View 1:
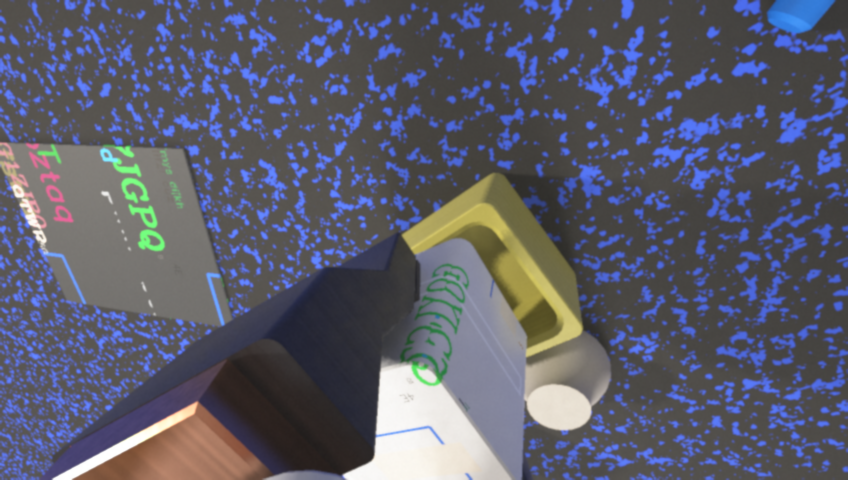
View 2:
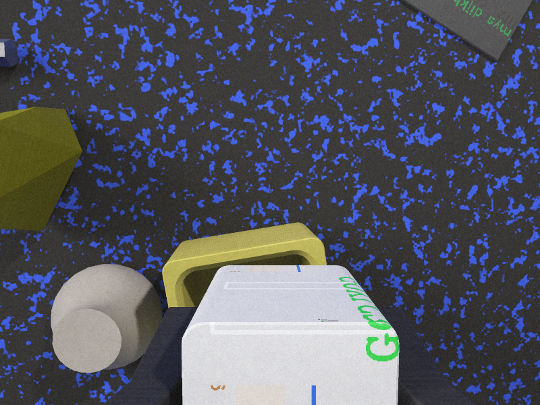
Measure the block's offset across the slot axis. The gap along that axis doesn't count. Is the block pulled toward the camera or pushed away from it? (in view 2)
pulled
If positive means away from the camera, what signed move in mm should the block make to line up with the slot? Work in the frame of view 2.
+2.5 mm
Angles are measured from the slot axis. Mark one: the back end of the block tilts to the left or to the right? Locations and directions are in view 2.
left
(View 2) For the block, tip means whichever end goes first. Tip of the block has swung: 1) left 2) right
2
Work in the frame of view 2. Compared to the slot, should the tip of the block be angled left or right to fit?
Left.
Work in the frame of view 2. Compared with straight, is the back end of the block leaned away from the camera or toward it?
Toward the camera
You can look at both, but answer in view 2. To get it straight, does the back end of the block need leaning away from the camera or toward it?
Away from the camera
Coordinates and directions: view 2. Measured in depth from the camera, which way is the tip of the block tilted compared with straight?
Away from the camera
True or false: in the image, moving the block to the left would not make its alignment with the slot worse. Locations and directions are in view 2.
True
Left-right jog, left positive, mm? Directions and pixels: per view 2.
8.8 mm
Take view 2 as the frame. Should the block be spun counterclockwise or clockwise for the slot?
Counterclockwise
